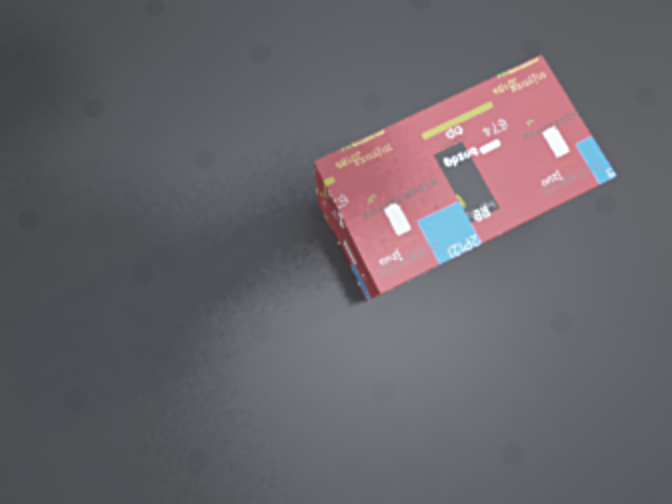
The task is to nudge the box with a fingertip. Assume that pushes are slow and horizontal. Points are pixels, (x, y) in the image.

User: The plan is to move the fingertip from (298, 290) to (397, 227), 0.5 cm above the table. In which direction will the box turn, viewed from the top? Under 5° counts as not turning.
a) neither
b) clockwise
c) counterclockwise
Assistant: a
